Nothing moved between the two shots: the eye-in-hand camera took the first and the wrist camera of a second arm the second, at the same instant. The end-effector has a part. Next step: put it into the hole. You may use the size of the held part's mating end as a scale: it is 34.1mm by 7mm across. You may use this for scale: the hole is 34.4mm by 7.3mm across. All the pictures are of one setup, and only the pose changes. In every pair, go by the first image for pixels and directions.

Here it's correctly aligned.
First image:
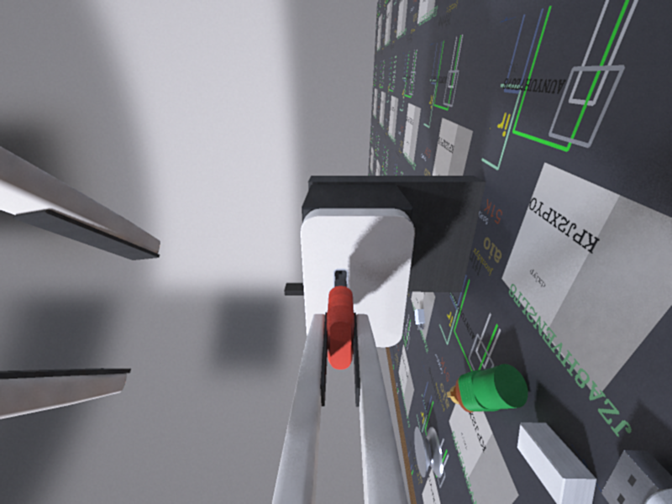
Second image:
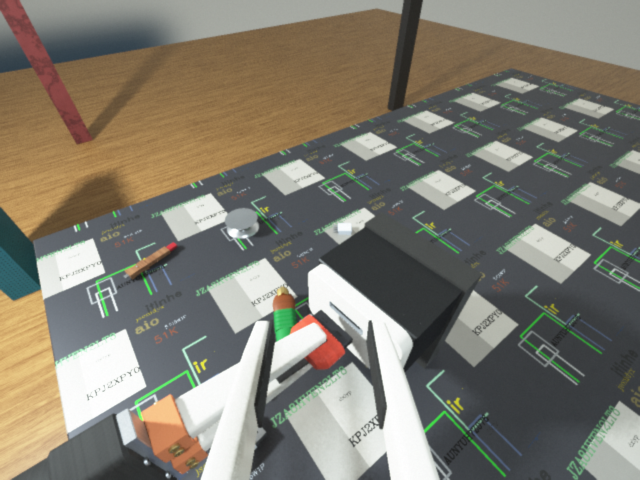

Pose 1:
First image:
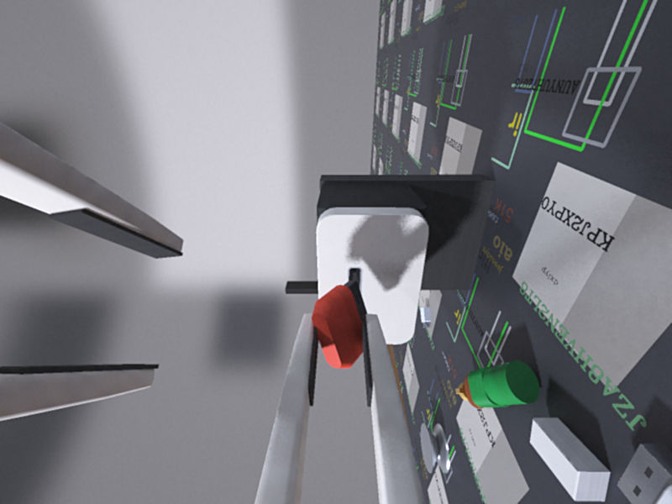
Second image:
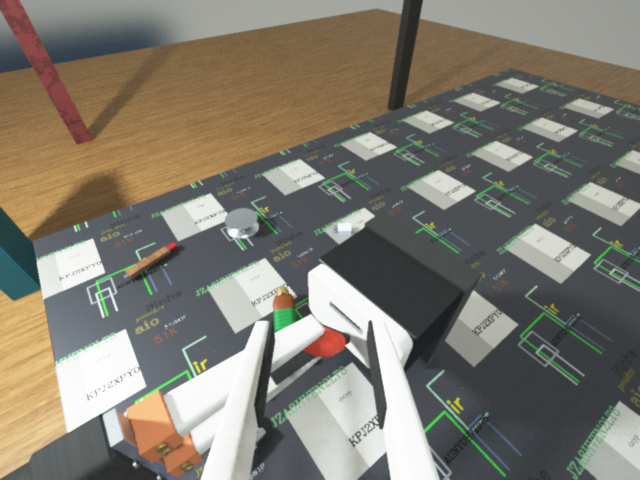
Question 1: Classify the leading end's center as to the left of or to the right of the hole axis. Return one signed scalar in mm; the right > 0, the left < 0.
3.1
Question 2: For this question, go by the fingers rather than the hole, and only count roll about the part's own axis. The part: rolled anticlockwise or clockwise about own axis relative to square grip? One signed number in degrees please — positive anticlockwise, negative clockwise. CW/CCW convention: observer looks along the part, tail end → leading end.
21
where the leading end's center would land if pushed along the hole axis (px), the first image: x=359, y=292

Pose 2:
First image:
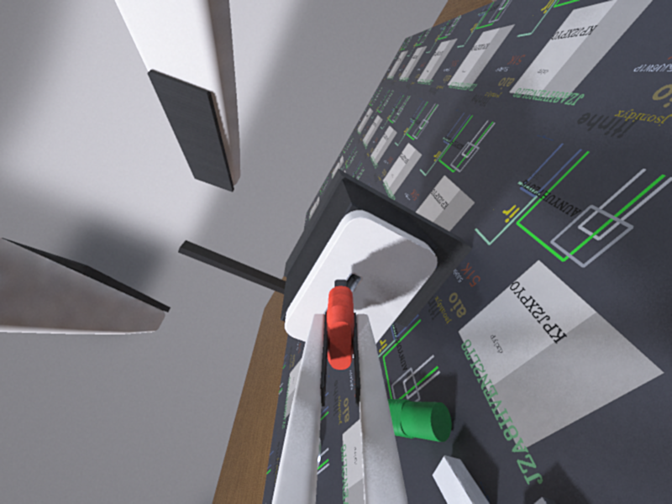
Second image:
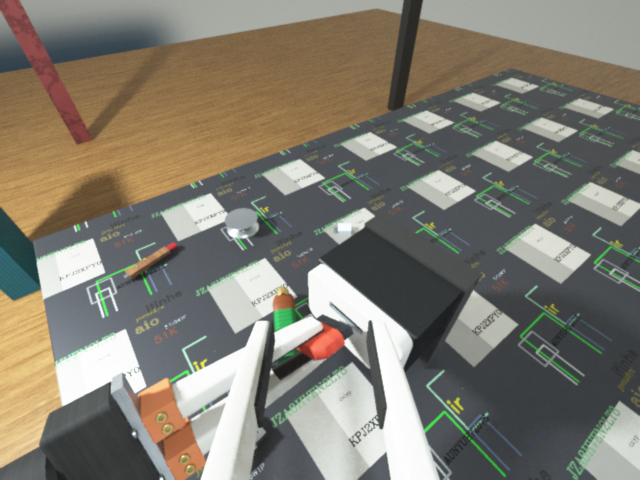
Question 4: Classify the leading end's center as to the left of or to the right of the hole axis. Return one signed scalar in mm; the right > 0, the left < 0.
-1.8
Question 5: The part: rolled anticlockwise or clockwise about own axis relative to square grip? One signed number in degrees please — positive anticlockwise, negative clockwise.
0
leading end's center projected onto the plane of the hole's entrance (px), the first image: x=339, y=294

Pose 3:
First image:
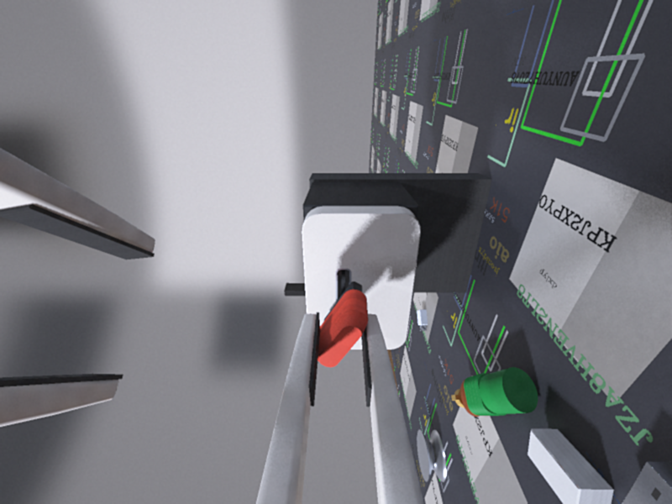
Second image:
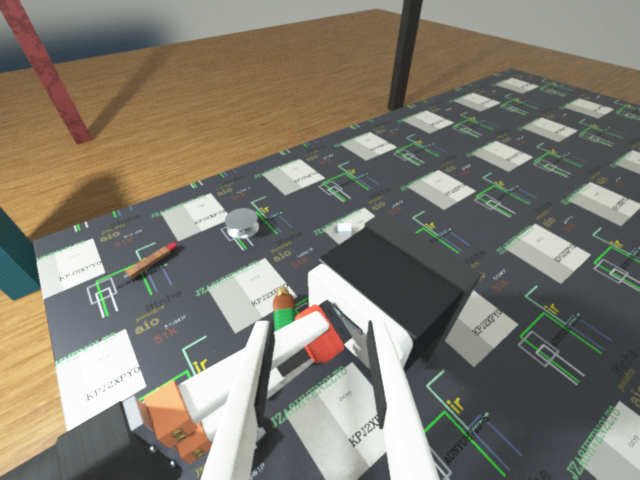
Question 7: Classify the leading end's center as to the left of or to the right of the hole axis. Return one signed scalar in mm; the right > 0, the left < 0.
-0.6
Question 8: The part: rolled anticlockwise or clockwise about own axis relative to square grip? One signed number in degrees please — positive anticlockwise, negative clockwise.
-30
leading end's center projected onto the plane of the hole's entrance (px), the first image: x=342, y=298

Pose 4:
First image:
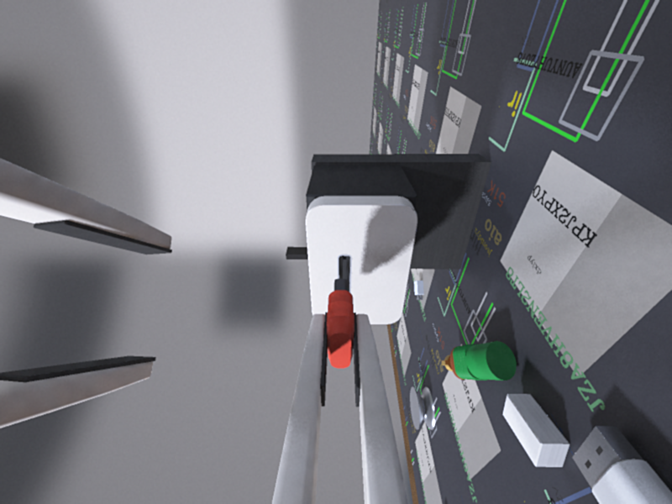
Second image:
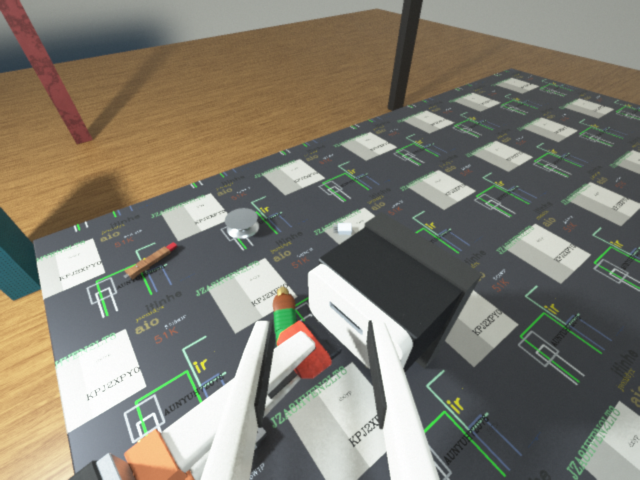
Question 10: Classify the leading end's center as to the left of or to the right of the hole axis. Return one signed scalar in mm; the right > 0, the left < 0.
-2.3
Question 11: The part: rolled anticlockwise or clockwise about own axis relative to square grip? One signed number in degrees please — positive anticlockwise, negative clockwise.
0
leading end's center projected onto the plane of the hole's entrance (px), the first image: x=340, y=276
